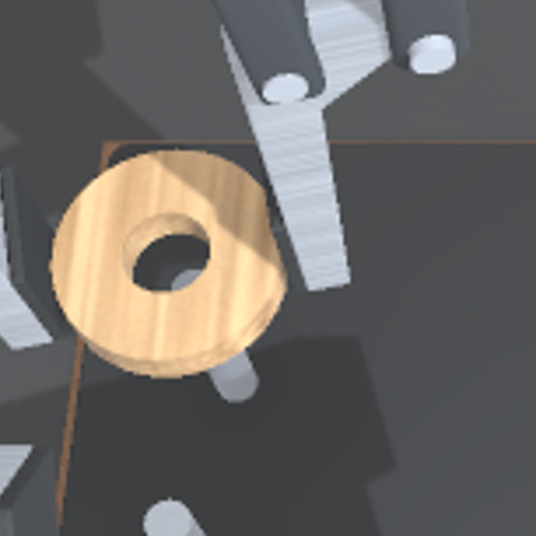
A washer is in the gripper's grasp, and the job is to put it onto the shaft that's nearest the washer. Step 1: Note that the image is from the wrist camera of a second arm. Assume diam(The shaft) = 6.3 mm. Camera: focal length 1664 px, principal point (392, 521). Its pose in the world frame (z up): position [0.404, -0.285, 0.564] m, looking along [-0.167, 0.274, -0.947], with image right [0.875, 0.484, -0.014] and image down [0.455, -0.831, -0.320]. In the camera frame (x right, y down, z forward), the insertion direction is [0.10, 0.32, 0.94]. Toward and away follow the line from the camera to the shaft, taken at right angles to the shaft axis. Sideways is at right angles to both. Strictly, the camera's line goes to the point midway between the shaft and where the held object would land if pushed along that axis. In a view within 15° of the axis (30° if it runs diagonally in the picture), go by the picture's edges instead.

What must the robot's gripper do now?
It's lined up and straight, so guide it straight on.
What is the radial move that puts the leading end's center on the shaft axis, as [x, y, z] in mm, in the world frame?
[1.0, 0.7, 0.1]
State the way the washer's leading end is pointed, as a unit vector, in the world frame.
[0.08, 0.04, -1.00]
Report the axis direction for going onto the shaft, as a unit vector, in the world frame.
[0.08, 0.04, -1.00]
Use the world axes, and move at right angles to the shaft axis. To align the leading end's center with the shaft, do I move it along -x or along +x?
+x
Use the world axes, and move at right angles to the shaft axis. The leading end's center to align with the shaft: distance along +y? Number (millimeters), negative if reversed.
0.7
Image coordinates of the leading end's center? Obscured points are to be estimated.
(175, 272)
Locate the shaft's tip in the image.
(193, 289)
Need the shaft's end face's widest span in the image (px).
46 px
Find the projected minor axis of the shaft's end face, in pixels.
40 px
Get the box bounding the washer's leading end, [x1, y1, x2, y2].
[63, 172, 288, 376]
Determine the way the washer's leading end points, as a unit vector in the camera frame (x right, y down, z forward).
[0.10, 0.32, 0.94]
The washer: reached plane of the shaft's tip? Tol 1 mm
No
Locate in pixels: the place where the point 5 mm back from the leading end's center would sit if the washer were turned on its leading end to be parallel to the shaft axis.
(167, 254)
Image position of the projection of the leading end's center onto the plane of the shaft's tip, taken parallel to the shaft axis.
(184, 291)
